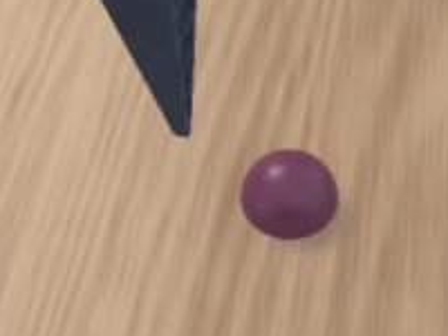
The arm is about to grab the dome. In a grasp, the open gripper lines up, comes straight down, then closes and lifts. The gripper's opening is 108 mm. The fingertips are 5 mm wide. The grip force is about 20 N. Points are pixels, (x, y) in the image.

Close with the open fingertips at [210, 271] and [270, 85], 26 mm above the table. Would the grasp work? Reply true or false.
false
